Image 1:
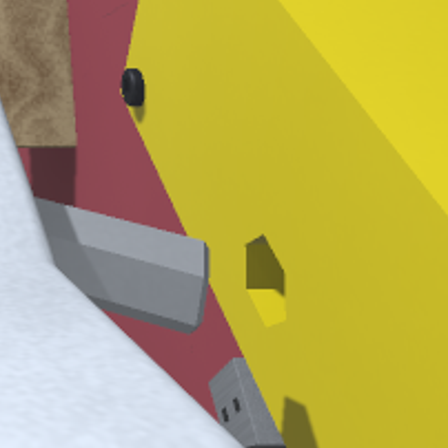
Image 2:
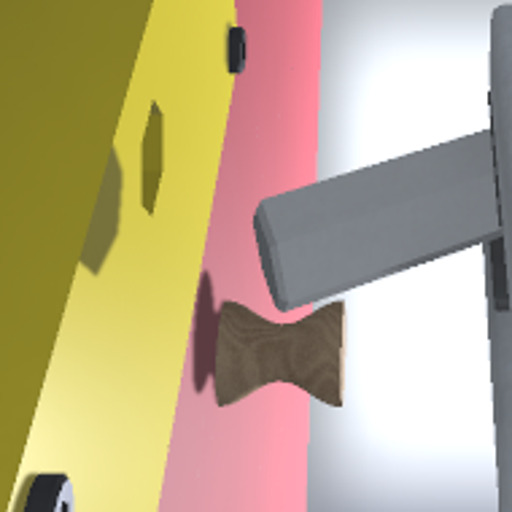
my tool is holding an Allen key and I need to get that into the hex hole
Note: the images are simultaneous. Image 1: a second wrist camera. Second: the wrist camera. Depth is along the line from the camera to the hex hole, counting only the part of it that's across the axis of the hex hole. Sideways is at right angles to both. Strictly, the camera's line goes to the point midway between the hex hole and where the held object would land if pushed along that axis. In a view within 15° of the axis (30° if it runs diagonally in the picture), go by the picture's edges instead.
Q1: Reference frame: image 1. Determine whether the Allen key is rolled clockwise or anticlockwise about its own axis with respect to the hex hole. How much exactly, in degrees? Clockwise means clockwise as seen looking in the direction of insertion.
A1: 0 degrees
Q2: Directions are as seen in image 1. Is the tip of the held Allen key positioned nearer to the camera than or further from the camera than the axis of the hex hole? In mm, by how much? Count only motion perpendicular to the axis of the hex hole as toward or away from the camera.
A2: 8 mm nearer
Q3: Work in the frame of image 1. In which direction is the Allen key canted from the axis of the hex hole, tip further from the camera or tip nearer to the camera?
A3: nearer
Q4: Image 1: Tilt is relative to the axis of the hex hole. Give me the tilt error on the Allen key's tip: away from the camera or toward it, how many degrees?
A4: Toward the camera, 15°
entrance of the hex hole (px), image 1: (264, 280)
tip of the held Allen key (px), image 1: (202, 289)
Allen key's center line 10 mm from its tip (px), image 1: (97, 260)
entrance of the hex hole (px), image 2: (152, 157)
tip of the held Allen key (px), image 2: (265, 258)
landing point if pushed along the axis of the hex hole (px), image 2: (146, 258)
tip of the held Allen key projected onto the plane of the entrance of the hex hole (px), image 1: (301, 289)
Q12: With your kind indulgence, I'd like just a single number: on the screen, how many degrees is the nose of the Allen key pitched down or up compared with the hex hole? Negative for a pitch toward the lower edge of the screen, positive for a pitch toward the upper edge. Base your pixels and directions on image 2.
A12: -17°
